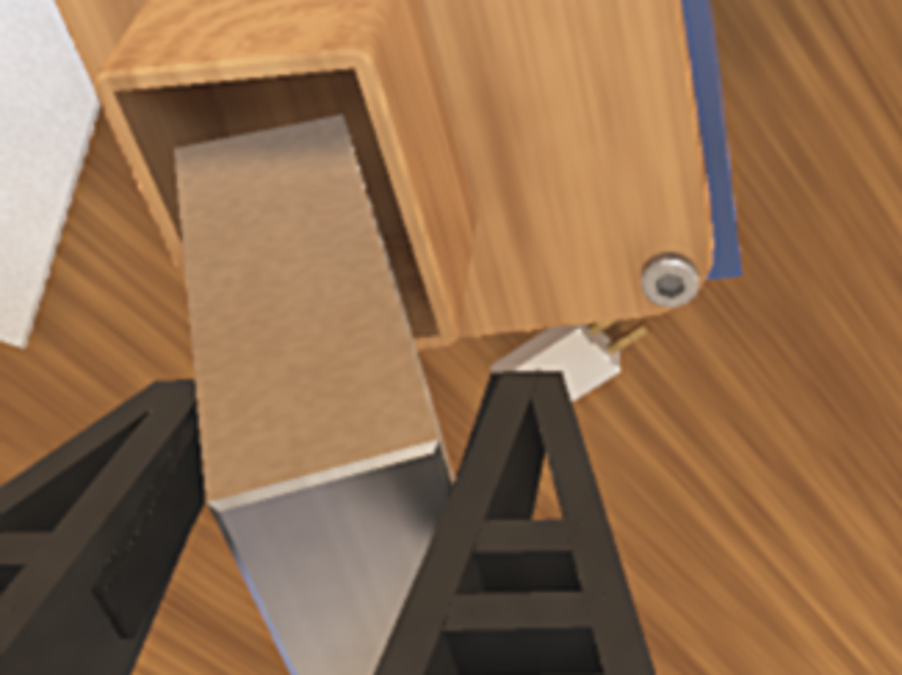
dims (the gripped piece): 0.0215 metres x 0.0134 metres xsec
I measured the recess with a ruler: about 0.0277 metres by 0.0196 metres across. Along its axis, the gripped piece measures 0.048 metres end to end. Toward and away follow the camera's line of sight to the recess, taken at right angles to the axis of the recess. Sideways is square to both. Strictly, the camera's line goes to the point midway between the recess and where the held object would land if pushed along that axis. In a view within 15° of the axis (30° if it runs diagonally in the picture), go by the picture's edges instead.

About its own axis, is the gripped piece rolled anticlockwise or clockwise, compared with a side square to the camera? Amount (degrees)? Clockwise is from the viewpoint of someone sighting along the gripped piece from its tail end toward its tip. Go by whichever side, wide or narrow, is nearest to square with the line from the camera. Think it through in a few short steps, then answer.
Across its tip, its midline runs from (225, 255) to (371, 222)
Square to the camera, that would run from (223, 248) to (373, 230)
So it's rolled about 7° anticlockwise
=> Anticlockwise, 7 deg
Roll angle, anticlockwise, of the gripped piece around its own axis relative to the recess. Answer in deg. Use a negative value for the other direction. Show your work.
Across its tip, its midline runs from (225, 255) to (371, 222)
Matched to the recess, that would run from (225, 256) to (370, 221)
So it's rolled about 1° clockwise
=> -1
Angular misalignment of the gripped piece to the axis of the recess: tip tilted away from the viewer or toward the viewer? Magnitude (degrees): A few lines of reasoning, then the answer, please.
Tip at (299, 239)
30 mm back along its center line: (341, 437)
If it were straight, that would be at (224, 458)
The difference has a component of 42.5 px toward the viewer
At about 10.22 px/mm, that's 42.5 / 10.22 = 4.2 mm
Its tail end leans asin(4.2 / 30) = 8° that way, so its tip points away from the viewer
=> Away, 8 deg
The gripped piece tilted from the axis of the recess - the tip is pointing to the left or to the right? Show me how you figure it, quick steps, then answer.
Tip at (299, 239)
30 mm back along its center line: (341, 437)
If it were straight, that would be at (224, 458)
The difference has a component of 103.2 px to the right
At about 14.82 px/mm, that's 103.2 / 14.82 = 7.0 mm
Its tail end leans asin(7.0 / 30) = 13° that way, so its tip points to the left
=> Left
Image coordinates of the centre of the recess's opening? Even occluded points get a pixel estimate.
(290, 223)
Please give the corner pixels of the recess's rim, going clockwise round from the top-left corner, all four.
(112, 91), (355, 67), (441, 335), (234, 359)
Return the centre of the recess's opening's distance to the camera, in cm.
13.5 cm
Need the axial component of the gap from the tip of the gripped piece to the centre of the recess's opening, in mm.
1.9 mm
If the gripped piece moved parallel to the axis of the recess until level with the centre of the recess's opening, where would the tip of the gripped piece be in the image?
(303, 228)
